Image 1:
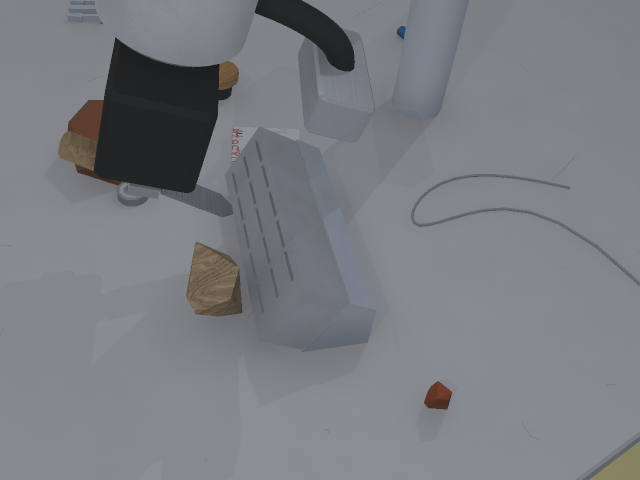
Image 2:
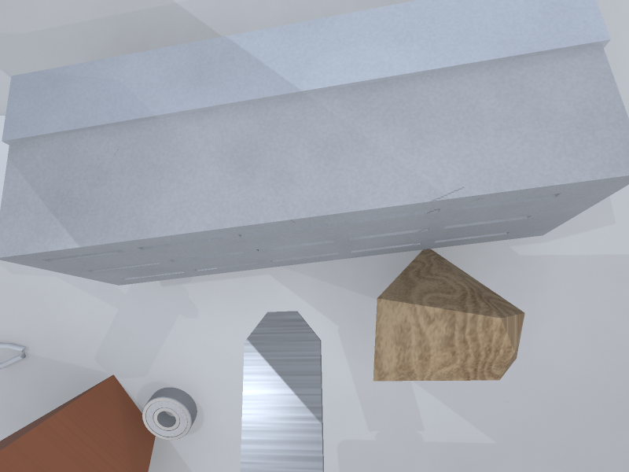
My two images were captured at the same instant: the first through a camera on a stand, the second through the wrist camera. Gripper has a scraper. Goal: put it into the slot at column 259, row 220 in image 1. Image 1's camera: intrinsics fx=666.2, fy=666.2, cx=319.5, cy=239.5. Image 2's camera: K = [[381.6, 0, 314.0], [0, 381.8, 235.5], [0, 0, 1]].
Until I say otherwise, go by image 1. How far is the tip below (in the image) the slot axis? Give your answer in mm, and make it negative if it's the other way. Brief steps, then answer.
Tip at x=232, y=209, slot at x=259, y=220
Gap along the axis ≈ 17.7 mm
Pushed straight in, it lands at x=255, y=217
Its miss has a component of 1.8 px up in the image
Scale that way ≈ 1.53 px/mm
Offset = 1.8 / 1.53 = 1.2 mm
Answer: -1.2

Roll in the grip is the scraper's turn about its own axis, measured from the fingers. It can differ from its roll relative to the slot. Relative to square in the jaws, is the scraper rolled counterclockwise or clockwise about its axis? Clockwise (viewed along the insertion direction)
Counterclockwise

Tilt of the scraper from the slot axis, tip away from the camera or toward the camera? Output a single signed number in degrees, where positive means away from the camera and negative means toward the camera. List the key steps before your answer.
Tip at x=232, y=209
50 mm back along its center line: x=160, y=181
If it were straight, that would be at x=160, y=186
The difference has a component of 1.3 px away from the camera
At about 0.58 px/mm, that's 1.3 / 0.58 = 2.2 mm
Its rear end leans asin(2.2 / 50) = 3° that way, so its tip points toward the camera
Answer: -3

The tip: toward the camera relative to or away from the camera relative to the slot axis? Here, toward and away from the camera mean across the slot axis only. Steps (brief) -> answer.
Image 1: tip at x=232, y=209, slot at x=259, y=220
Image 2: tip at x=282, y=311, slot at x=295, y=245
Let g be the gap along the axis, d the offset away from image 1's camera, and s the offset downward in image 1
s ≈ -1.2 mm
In image 1 it looks 18.5 mm out along the axis: 0.88 g + 0.48 d = 18.5
In image 2 it looks -5.1 mm across the axis (right is positive): -0.67 d + 0.74 s = -5.1
Solving: g = 17.6 mm, d = 6.3 mm
Answer: Away

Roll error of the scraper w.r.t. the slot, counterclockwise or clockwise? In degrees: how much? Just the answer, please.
Counterclockwise, 2°

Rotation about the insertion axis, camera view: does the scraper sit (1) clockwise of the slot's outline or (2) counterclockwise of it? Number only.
2

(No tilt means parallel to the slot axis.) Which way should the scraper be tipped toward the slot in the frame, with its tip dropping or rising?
rising

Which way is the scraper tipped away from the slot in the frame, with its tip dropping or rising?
dropping

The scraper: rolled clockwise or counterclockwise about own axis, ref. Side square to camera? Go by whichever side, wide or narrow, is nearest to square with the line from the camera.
Clockwise
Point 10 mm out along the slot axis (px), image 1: x=246, y=215
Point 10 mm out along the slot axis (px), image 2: x=298, y=280
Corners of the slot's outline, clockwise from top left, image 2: x=256, y=249, x=333, y=239, x=334, y=242, x=258, y=251
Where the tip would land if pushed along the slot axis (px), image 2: x=278, y=250
